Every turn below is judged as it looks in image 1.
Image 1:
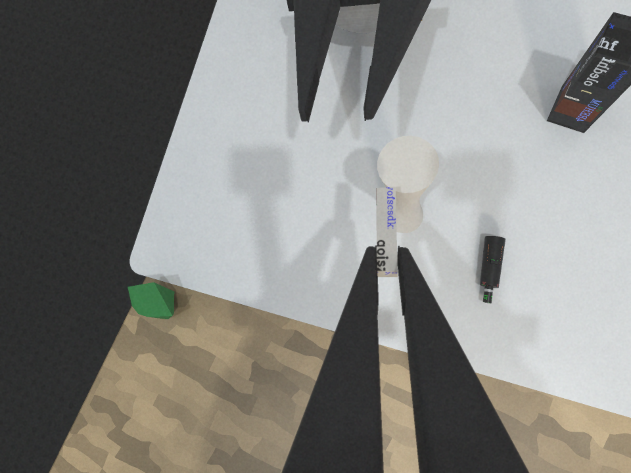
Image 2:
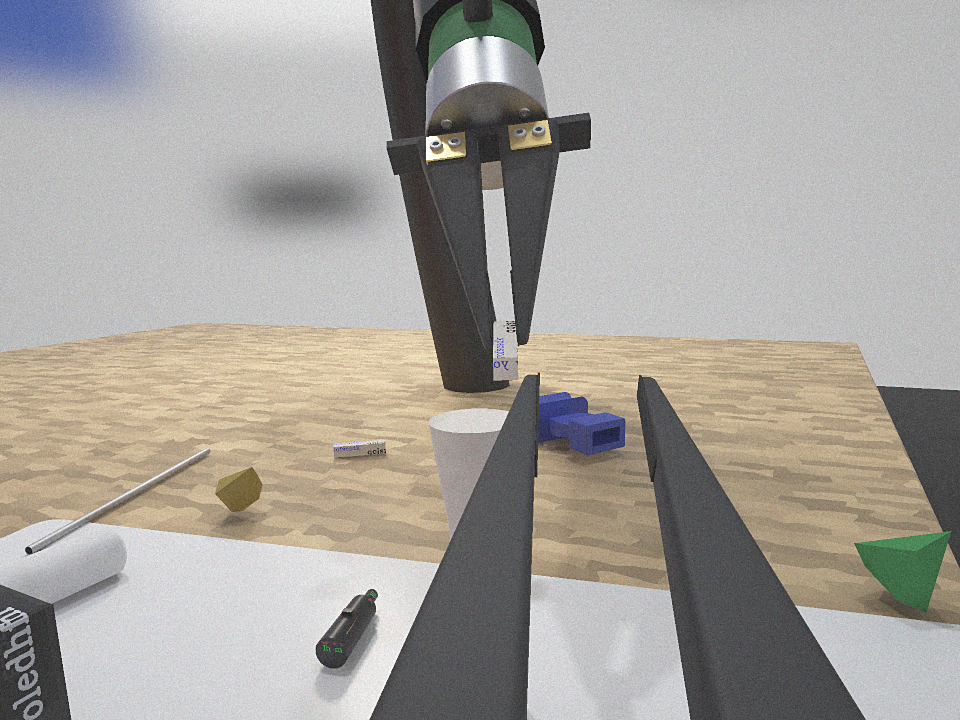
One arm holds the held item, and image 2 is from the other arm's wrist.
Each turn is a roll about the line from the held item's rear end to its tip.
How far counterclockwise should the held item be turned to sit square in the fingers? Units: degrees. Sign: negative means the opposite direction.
-5
